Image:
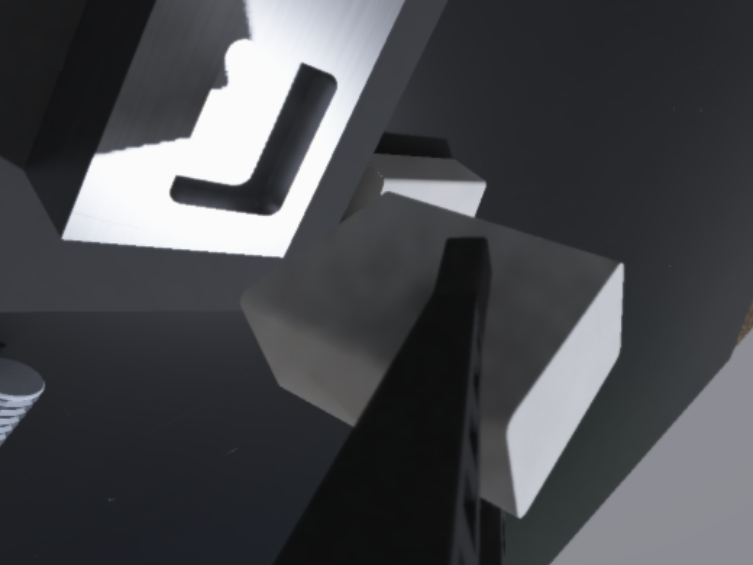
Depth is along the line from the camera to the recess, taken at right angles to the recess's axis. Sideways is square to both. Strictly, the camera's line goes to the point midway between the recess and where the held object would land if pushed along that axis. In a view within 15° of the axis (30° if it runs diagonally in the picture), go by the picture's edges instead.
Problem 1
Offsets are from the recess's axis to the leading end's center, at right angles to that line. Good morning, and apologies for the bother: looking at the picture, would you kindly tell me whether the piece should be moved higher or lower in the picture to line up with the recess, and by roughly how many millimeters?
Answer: Higher, by 10.9 mm
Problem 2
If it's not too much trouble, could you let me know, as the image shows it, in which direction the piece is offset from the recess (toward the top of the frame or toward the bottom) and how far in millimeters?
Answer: Toward the bottom of the frame, 10.9 mm
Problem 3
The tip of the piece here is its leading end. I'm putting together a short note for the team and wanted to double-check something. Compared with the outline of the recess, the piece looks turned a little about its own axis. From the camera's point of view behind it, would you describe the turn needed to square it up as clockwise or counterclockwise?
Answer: Counterclockwise
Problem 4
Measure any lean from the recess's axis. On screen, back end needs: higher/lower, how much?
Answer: Lower, 17°
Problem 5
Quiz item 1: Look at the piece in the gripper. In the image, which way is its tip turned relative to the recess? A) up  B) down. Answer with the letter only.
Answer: B
